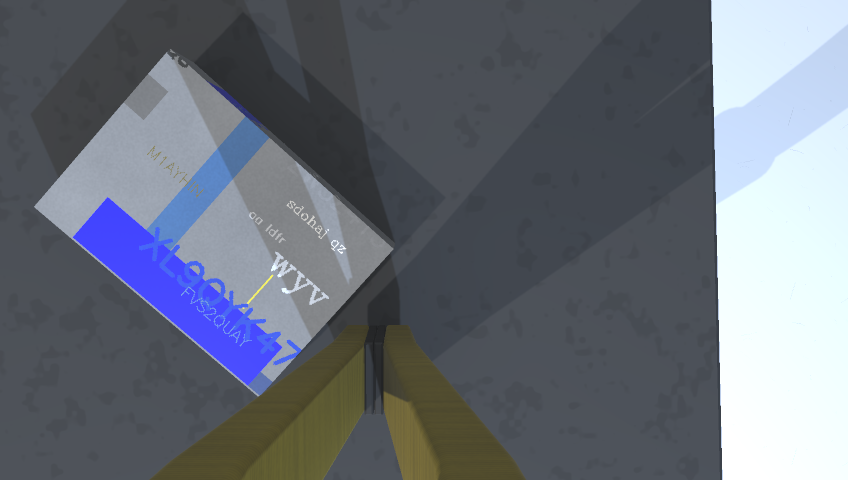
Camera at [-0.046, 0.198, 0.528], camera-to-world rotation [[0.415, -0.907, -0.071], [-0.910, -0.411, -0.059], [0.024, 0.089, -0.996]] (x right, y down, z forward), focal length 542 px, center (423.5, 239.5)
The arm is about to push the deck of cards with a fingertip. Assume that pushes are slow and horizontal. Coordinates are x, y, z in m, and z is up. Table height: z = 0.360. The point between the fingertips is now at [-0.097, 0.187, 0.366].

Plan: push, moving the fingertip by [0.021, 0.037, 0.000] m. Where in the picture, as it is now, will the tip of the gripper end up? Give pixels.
[291, 245]

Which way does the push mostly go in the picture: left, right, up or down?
up

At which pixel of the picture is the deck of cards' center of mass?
[225, 226]

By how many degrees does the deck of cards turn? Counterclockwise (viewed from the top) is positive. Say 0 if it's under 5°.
13

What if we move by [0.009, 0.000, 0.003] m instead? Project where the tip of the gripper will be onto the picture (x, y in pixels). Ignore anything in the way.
[389, 334]

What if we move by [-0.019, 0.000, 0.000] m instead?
[353, 411]
